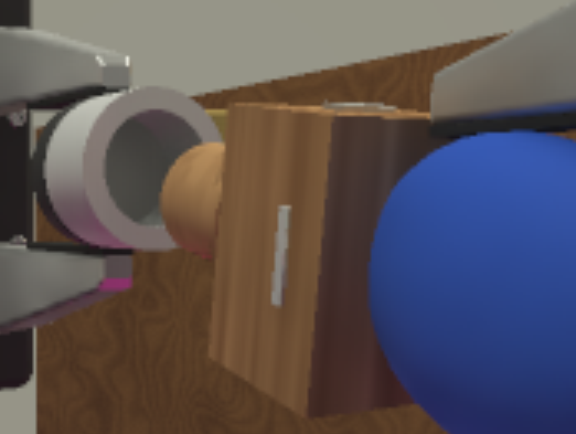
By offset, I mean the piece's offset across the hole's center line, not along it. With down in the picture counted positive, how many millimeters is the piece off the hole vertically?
5.2 mm
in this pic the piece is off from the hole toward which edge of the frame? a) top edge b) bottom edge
b
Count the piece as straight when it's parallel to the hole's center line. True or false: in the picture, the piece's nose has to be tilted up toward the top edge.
False
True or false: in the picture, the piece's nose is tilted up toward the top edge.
True
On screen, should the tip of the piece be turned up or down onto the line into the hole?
down
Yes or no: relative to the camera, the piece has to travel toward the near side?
Yes
